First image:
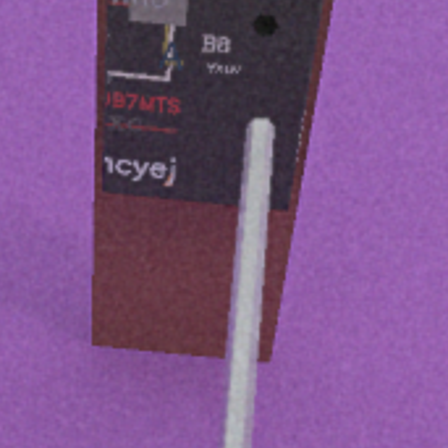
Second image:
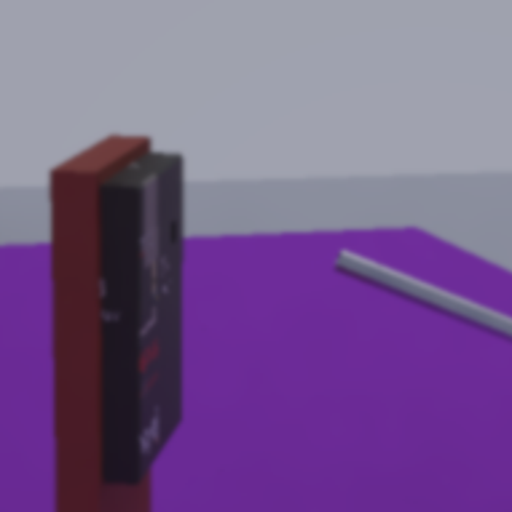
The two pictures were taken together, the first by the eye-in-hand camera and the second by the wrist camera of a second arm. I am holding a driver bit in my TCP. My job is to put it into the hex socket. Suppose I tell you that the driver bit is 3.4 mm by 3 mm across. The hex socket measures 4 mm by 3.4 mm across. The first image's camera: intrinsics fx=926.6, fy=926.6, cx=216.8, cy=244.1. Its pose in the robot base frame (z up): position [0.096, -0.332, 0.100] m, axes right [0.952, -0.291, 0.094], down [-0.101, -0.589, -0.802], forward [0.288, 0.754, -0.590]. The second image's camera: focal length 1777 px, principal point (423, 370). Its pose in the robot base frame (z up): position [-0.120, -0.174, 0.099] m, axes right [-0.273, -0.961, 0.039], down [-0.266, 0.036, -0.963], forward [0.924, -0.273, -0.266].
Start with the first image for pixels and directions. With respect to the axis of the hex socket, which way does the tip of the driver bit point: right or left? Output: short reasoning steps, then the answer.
Tip at (260, 125)
30 mm back along its center line: (243, 330)
If it were straight, that would be at (259, 268)
The difference has a component of 15.5 px left
At about 9.47 px/mm, that's 15.5 / 9.47 = 1.6 mm
Its rear end leans asin(1.6 / 30) = 3° that way, so its tip points right
Answer: Right
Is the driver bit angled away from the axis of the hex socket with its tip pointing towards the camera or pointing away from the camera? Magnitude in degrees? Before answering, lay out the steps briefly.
If it were straight, the driver bit would be seen about 29° from end-on
It's seen about 48° from end-on
Its rear end leans 48 - 29 = 19° away from the camera, so its tip points towards the camera
Answer: Towards, 19°
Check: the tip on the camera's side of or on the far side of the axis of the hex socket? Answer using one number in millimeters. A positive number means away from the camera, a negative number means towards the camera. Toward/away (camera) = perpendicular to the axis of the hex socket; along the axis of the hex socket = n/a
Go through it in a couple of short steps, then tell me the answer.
The first image: tip at (260, 125), hex socket at (265, 25)
The second image: tip at (337, 259), hex socket at (173, 232)
Let g be the gap along the axis, d the offset away from the first image's camera, and s the offset to the right in the first image
s ≈ -0.5 mm
In the first image it looks 12.4 mm out along the axis: 0.39 g + 0.92 d = 12.4
In the second image it looks 24.8 mm out along the axis: 0.98 g + 0.06 d + 0.18 s = 24.8
Solving: g = 25.2 mm, d = 2.8 mm
Answer: 2.8
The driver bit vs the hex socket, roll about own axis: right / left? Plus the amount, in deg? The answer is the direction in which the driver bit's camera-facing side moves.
Hard to tell from this view: somewhere between 29° left and 1° left. I'd look again from closer, or from another side.
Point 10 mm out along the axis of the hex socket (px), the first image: (265, 54)
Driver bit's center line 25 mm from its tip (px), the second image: (490, 321)
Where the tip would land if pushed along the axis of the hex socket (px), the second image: (173, 251)
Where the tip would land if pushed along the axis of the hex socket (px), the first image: (261, 44)
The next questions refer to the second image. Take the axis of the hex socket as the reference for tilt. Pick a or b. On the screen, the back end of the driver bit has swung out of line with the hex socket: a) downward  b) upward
a
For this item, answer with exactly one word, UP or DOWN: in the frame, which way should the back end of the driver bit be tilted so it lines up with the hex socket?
UP
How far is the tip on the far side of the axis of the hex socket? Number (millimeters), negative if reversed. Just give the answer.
0.4
